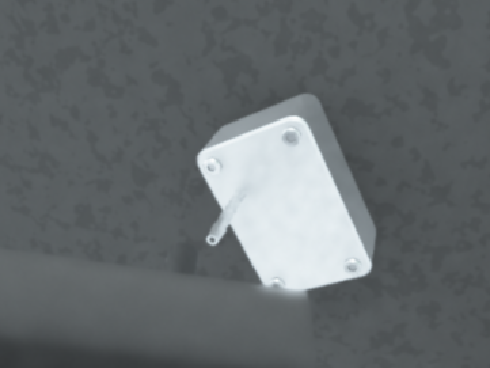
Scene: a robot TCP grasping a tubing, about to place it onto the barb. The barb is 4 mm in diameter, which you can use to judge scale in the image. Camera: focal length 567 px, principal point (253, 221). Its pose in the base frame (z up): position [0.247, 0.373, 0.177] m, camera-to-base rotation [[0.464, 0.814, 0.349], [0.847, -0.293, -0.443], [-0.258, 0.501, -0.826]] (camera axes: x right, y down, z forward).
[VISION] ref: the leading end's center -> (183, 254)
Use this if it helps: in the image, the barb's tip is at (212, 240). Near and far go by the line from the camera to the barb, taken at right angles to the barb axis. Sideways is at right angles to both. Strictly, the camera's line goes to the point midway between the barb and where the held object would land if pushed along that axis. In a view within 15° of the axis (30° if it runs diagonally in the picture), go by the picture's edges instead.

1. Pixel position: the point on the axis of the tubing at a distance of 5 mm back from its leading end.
(180, 267)

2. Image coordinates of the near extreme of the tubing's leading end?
(189, 243)

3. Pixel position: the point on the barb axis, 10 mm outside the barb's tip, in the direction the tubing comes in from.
(200, 259)

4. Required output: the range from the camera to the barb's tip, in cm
16.0 cm

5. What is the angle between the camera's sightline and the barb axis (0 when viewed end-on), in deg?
38

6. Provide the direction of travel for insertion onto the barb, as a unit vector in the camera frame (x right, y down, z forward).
[0.26, -0.50, 0.83]

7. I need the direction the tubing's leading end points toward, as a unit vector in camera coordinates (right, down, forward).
[0.00, -0.55, 0.83]

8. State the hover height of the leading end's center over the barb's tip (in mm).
21

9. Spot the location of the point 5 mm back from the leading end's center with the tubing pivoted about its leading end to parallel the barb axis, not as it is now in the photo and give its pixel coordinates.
(175, 266)

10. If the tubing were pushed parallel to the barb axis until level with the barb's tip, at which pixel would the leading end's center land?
(210, 213)

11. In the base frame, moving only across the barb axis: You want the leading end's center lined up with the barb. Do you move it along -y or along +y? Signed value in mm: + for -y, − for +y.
4

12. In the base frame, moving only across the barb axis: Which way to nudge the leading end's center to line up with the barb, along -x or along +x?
+x

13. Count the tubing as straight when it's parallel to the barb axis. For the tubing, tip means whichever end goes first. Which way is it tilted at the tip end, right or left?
left

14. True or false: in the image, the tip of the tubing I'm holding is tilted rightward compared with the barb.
False

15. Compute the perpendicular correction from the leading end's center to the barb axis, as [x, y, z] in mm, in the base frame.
[7.8, -4.1, 0.0]

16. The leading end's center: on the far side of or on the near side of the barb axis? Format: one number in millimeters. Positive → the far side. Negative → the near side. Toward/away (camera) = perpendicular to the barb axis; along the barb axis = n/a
-8

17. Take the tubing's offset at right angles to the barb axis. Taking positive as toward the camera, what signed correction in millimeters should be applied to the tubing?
-8 mm

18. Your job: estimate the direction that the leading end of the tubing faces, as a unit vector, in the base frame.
[-0.16, -0.21, -0.97]

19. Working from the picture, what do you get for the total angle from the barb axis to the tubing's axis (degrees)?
15
